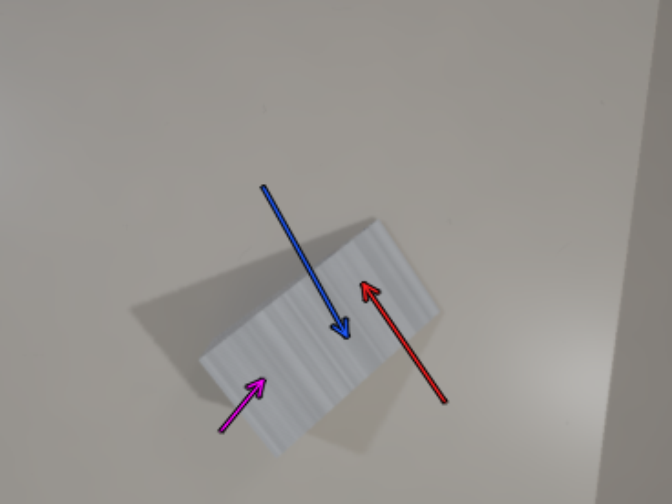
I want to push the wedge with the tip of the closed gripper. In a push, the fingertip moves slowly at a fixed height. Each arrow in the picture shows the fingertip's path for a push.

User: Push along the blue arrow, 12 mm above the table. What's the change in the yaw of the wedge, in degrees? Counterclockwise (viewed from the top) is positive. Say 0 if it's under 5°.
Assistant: -36
